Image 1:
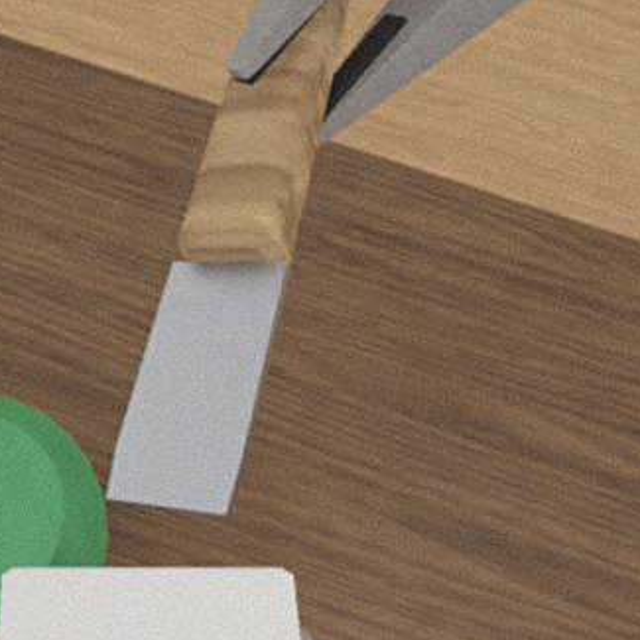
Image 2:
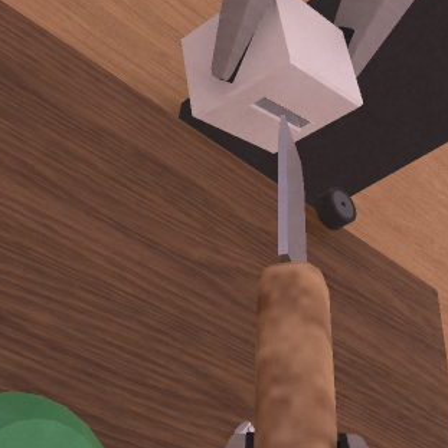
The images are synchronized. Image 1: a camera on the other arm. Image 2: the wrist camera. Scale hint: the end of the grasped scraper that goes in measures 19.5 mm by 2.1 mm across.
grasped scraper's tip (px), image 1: (165,507)
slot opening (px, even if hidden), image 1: (129,599)
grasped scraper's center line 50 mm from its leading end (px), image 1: (241,223)
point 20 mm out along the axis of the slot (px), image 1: (127,457)
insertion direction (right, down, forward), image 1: [0.00, 0.84, -0.54]
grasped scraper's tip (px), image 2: (291,139)
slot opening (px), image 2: (283,115)
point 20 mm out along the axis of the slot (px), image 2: (297,179)
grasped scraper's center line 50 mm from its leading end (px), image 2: (294,314)
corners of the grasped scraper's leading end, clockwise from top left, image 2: (280,115), (284,114), (300,161), (297,162)
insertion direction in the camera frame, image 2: [-0.17, -0.87, 0.46]
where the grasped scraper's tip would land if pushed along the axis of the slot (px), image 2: (283,103)
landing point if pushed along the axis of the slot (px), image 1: (168,592)
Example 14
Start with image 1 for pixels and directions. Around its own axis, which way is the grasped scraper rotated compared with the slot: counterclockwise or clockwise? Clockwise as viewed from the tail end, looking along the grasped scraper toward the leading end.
clockwise
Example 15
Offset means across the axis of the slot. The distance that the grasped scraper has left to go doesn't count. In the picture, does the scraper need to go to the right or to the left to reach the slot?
It needs to go to the left.
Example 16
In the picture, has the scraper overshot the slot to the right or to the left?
It has overshot to the right.
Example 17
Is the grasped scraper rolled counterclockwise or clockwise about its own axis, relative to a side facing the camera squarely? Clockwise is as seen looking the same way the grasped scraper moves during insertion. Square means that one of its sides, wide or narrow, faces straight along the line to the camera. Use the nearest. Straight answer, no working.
clockwise
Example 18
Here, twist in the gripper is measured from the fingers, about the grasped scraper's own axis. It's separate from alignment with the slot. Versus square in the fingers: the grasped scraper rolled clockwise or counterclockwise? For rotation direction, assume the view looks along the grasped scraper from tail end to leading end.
counterclockwise
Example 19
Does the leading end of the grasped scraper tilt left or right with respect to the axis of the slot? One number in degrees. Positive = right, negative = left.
-17
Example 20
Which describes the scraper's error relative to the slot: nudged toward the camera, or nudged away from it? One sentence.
It's nudged toward the camera.
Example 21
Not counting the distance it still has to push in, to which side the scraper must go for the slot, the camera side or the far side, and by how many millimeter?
To the far side, 3 mm.
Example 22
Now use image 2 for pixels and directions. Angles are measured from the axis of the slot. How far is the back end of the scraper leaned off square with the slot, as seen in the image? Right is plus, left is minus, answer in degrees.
-8°
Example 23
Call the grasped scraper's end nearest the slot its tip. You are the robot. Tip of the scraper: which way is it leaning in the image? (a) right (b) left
a
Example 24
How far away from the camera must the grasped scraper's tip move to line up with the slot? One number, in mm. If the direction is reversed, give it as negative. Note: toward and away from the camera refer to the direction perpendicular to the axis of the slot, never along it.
6
